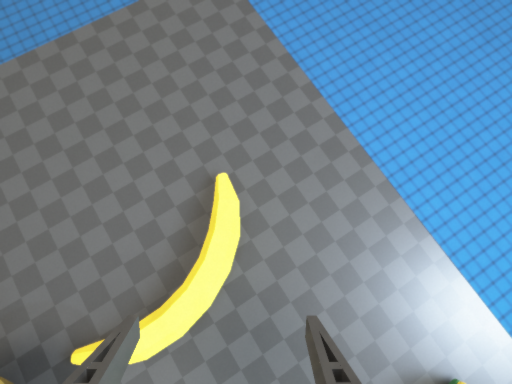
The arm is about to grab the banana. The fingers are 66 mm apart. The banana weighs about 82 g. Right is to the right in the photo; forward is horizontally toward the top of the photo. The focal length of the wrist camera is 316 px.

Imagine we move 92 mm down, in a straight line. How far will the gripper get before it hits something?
All the way
